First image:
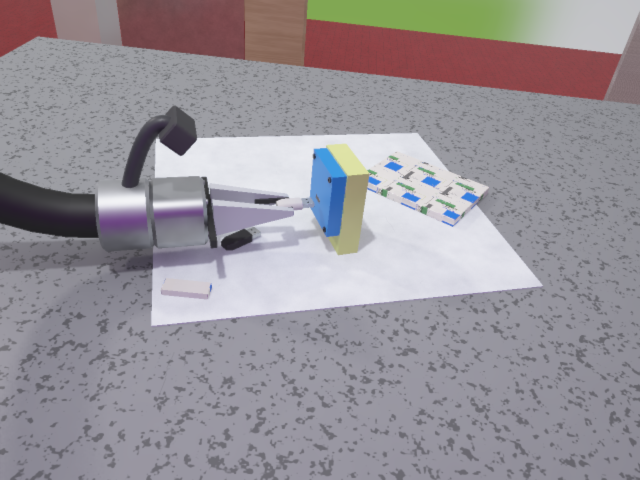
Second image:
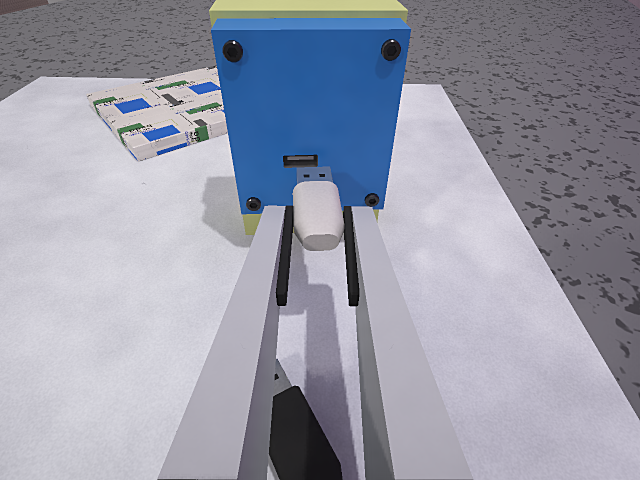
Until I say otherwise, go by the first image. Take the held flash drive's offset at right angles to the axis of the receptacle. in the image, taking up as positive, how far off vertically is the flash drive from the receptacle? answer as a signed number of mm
-3 mm
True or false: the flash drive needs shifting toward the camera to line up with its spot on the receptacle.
False
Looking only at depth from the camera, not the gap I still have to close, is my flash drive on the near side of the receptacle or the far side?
It's on the near side.
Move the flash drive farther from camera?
Yes
